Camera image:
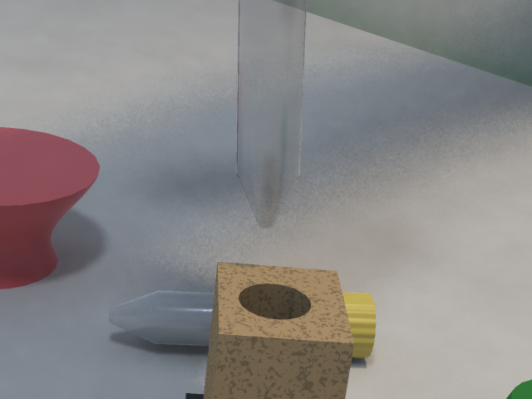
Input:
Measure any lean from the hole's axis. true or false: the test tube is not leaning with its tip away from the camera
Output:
false
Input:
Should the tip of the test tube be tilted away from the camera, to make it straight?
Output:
No
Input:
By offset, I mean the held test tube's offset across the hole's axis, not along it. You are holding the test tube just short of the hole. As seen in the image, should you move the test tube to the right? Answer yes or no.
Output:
Yes
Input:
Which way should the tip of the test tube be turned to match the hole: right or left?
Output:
Left
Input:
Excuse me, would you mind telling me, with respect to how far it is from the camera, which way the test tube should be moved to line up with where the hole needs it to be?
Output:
Nearer the camera
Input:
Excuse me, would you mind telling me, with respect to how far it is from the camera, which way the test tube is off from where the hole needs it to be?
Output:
Too far from the camera
